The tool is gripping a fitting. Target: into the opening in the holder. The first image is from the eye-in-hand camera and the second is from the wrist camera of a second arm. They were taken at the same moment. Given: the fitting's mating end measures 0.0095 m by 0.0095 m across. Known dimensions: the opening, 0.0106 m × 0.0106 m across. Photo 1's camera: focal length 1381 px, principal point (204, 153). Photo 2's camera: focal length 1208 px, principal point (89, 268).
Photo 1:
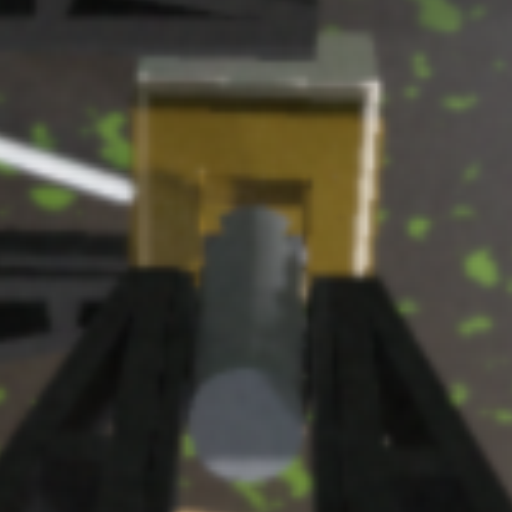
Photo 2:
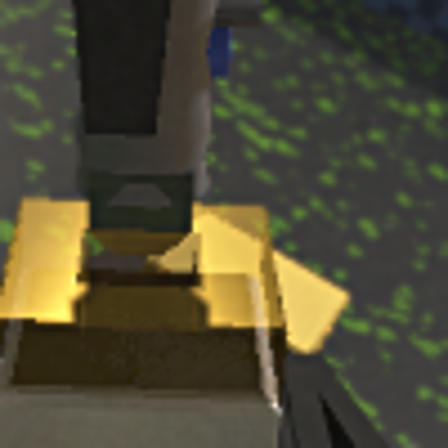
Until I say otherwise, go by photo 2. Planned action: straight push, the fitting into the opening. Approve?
Yes. It's lined up and straight, so guide it straight in.
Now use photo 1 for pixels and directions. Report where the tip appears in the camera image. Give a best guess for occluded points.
(253, 229)
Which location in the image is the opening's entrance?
(252, 225)
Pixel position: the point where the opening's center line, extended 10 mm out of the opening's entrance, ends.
(250, 276)
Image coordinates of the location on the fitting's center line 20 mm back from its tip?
(249, 340)
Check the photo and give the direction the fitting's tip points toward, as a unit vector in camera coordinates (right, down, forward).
[0.05, -0.45, 0.89]
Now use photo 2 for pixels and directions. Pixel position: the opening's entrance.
(140, 257)
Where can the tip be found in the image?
(139, 246)
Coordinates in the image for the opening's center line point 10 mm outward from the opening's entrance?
(143, 159)
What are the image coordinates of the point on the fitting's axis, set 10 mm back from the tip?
(141, 147)
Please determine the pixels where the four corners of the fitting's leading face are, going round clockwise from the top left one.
(117, 235), (161, 236), (161, 257), (115, 255)
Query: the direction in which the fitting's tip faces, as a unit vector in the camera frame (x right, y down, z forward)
[-0.01, 0.89, 0.46]
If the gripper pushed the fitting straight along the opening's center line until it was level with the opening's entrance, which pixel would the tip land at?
(138, 256)
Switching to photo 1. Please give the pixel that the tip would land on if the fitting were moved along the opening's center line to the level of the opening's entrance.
(253, 224)
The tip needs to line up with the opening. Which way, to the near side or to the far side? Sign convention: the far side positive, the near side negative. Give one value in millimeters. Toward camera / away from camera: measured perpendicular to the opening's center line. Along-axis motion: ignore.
0
